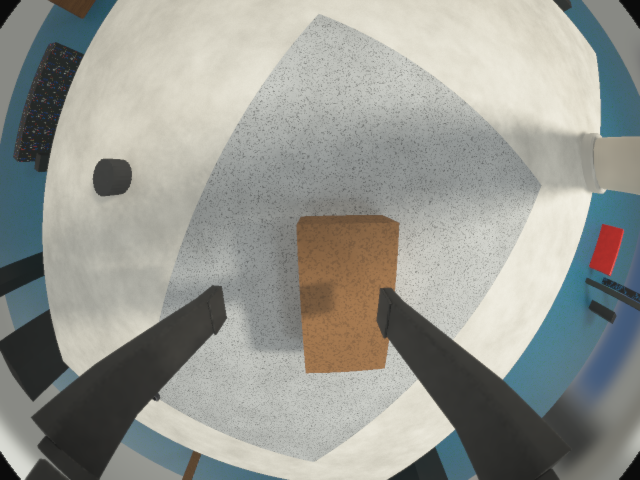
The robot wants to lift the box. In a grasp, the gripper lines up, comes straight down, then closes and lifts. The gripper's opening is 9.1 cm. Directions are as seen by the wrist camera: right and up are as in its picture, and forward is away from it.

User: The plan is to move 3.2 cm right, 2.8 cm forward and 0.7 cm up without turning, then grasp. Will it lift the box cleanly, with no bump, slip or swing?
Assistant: Yes.

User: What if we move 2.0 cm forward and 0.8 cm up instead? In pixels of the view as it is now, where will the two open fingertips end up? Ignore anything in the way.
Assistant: (235, 284) and (371, 285)

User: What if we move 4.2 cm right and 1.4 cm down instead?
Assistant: (293, 328) and (438, 321)

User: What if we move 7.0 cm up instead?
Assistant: (224, 185) and (378, 184)

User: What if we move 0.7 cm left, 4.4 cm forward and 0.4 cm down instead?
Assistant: (238, 292) and (355, 294)
